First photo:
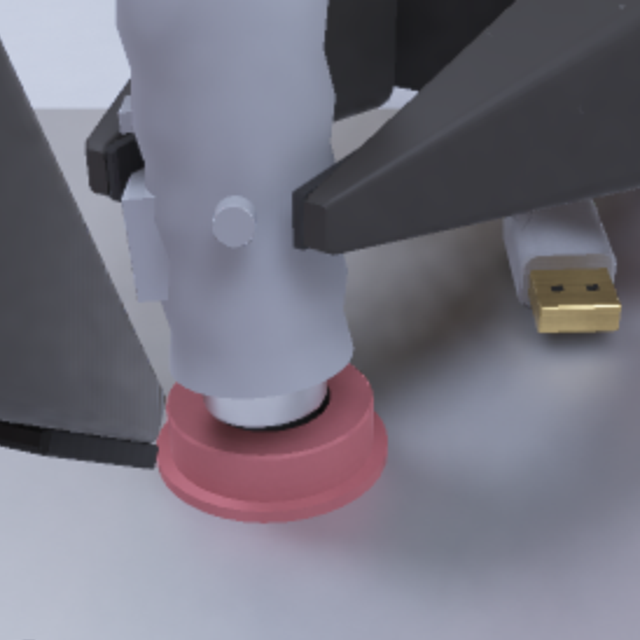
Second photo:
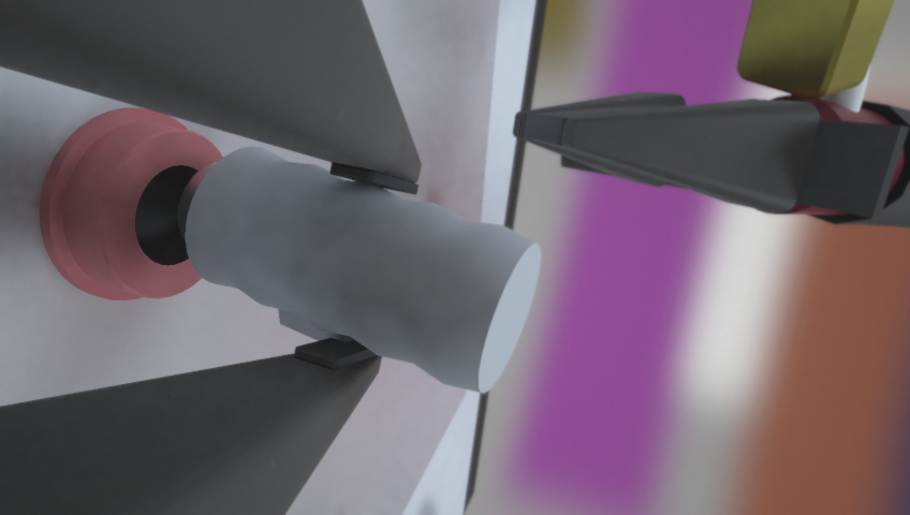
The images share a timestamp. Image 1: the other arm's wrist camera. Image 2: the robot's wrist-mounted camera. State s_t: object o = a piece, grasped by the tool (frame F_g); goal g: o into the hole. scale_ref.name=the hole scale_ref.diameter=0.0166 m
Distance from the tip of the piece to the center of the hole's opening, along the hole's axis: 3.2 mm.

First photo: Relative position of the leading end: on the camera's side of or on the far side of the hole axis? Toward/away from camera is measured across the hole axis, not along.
Camera's side
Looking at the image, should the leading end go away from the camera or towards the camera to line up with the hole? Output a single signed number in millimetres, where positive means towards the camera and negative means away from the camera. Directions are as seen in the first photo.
-5
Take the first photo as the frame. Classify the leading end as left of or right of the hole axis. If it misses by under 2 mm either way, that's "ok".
ok
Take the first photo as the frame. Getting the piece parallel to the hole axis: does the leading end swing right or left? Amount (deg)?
Left, 3°
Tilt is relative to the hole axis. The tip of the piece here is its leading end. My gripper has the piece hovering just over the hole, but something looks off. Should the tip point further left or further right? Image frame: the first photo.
Further left.
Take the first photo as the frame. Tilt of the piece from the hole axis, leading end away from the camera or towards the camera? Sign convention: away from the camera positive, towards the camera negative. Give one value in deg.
-6
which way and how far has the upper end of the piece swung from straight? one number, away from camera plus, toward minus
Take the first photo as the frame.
+6°
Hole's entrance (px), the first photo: (269, 397)
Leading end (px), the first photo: (265, 398)
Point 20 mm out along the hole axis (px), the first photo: (262, 263)
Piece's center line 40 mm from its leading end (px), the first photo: (230, 89)
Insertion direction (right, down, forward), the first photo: [0.05, 0.78, 0.63]
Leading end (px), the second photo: (215, 206)
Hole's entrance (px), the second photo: (177, 215)
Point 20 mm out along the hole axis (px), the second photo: (281, 241)
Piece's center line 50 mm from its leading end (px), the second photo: (484, 308)
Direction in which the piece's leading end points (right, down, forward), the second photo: [-0.89, -0.32, 0.32]
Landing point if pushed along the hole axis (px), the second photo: (200, 202)
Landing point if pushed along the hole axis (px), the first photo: (266, 418)
